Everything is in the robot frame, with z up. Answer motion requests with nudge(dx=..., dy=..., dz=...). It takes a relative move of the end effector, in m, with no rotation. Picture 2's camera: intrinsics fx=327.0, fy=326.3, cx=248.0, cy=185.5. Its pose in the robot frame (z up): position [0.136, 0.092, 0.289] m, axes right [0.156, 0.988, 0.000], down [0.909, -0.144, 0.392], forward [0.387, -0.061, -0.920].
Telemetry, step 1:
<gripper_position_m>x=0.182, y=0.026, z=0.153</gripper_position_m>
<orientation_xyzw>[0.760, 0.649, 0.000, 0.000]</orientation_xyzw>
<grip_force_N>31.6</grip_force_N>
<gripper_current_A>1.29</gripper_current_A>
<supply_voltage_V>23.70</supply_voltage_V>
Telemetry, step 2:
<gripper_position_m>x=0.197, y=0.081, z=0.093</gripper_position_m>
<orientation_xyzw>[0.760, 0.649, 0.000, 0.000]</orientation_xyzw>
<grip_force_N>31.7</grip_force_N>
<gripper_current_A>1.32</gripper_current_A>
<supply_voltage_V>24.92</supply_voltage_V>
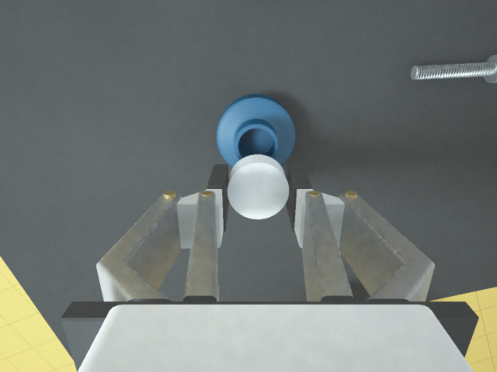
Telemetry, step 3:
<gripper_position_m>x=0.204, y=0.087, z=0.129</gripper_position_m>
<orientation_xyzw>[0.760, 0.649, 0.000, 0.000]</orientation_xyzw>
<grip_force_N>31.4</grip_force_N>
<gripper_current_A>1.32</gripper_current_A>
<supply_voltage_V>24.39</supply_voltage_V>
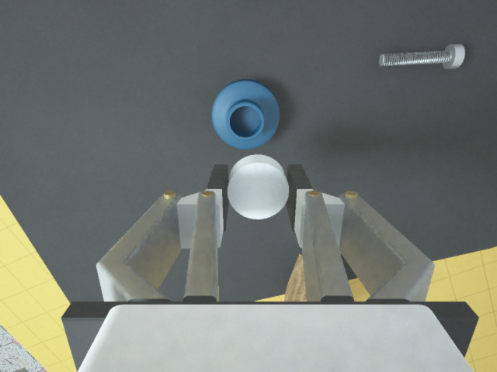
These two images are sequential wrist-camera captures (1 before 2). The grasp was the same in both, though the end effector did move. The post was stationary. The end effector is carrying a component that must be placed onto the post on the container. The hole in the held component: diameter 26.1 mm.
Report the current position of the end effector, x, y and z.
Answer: x=0.204, y=0.087, z=0.129
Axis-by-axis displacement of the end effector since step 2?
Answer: x=0.007, y=0.006, z=0.036
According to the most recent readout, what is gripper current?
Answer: 1.32 A
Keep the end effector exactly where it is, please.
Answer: nudge(dx=0.000, dy=0.000, dz=0.000)
